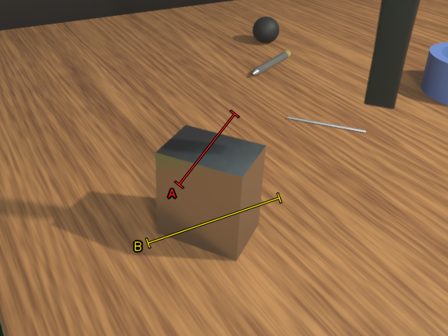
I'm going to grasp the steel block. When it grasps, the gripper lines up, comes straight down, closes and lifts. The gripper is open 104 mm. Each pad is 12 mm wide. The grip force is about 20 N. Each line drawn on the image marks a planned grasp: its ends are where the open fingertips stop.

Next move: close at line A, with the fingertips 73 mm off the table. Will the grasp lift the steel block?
No
